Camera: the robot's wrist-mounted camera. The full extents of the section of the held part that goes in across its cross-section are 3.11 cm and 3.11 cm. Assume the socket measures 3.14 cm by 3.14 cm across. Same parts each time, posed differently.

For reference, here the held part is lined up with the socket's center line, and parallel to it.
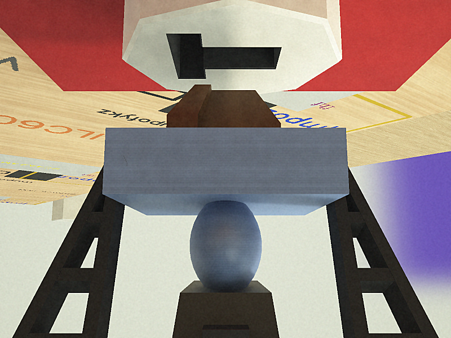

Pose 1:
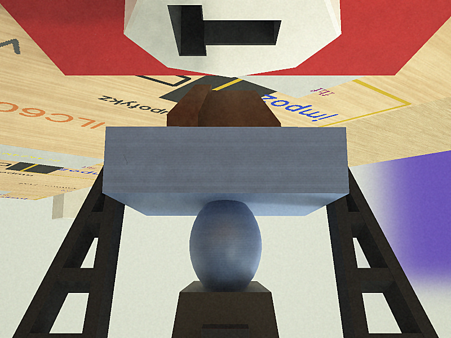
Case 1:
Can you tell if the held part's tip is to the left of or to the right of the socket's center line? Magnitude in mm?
left, 0.1 mm
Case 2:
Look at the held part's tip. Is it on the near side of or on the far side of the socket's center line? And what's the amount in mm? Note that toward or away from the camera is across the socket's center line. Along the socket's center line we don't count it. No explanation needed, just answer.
far side, 0.1 mm
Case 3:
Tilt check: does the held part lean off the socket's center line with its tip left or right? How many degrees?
0°
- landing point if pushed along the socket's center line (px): (225, 33)

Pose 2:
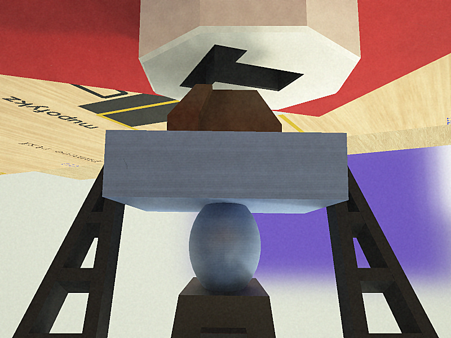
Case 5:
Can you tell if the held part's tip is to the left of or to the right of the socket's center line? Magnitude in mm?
left, 5.5 mm
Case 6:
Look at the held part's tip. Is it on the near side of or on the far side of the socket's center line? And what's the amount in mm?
near side, 2.2 mm
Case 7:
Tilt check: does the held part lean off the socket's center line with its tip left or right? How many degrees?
right, 1°
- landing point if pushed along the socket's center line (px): (226, 73)

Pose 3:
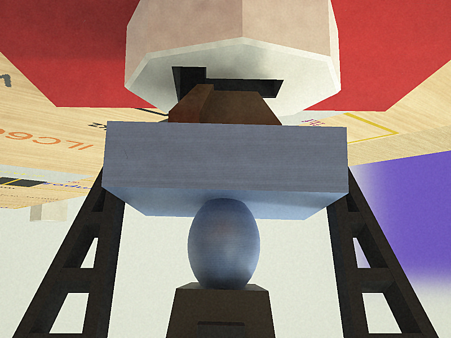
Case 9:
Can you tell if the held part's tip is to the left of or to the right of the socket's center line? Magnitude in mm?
right, 0.1 mm
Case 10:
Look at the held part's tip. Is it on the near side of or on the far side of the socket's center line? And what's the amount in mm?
near side, 2.8 mm
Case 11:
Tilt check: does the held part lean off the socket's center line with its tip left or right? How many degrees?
right, 2°
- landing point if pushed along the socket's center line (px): (227, 85)

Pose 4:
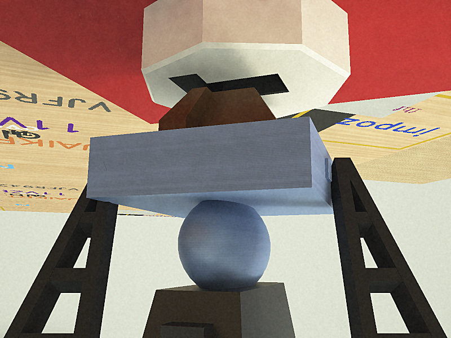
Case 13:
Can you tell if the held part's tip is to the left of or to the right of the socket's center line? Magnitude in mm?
left, 1.7 mm
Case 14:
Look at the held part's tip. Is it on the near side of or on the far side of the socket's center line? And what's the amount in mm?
near side, 10.4 mm
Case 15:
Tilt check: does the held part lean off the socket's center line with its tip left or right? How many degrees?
0°
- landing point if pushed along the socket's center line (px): (230, 77)

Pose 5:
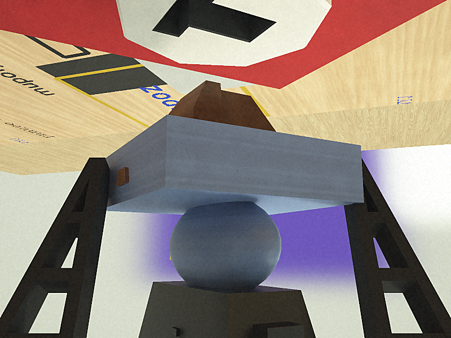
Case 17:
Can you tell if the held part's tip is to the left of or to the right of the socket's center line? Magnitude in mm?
0.0 mm
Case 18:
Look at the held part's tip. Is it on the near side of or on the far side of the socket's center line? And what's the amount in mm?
0.0 mm
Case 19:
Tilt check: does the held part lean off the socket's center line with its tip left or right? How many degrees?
0°
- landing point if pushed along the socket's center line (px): (219, 20)
